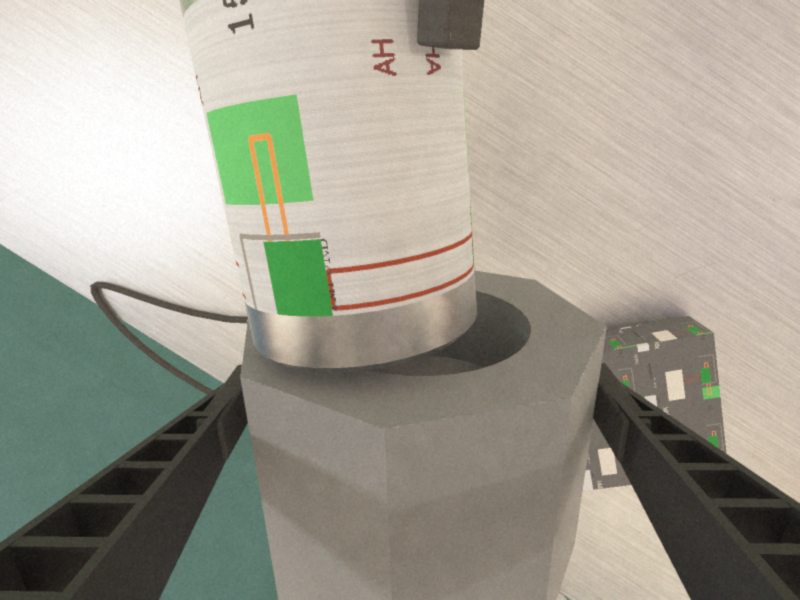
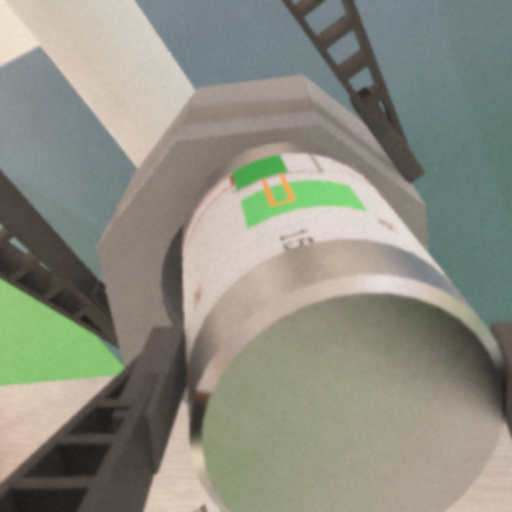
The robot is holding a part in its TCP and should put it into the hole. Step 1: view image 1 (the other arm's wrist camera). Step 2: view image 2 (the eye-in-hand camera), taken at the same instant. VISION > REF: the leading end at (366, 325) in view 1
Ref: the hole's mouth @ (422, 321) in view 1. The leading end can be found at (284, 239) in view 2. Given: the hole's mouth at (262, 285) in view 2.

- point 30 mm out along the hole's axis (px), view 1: (421, 209)
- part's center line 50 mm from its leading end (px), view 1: (337, 113)
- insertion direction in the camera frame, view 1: [0.03, 0.93, 0.37]
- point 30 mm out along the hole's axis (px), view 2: (263, 338)
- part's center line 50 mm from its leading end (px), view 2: (317, 327)
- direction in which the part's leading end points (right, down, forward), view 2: [-0.17, -0.36, 0.92]
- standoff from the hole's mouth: 2.8 mm
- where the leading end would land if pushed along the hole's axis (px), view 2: (284, 235)
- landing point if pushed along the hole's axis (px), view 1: (367, 335)
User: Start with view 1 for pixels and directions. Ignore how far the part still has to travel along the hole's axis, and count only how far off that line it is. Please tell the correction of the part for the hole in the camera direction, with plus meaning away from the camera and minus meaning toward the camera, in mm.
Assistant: +7.7 mm
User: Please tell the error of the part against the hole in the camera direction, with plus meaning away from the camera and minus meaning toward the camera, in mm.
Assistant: -7.7 mm
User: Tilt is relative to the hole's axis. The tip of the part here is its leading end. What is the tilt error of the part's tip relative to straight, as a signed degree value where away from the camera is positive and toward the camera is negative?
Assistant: -4°
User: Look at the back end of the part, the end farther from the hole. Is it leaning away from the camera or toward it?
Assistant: Away
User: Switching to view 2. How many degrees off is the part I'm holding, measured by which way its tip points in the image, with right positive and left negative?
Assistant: -6°
